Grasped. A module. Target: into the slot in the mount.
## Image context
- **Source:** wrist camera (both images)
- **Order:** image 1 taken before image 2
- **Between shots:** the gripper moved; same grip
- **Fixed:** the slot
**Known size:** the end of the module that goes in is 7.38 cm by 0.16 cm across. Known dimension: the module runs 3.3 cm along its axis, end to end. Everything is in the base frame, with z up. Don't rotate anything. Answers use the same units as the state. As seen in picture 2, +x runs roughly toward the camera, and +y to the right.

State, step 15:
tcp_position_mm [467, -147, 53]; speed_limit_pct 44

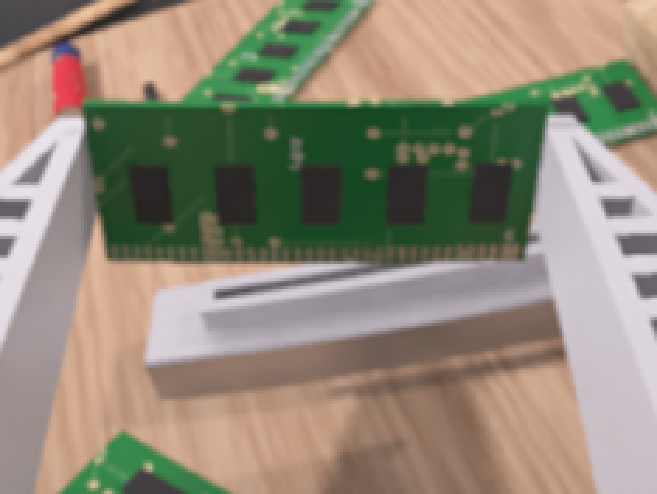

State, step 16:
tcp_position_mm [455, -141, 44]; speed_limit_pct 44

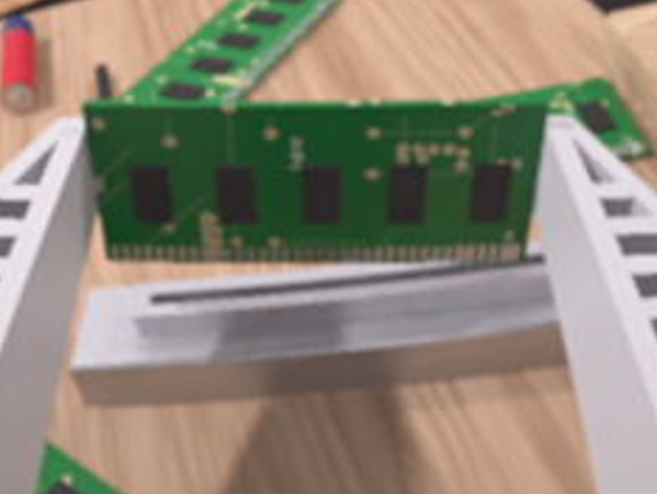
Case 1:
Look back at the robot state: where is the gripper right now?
[455, -141, 44]

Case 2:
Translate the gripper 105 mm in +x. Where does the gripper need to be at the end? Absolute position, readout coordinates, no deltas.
[560, -141, 44]
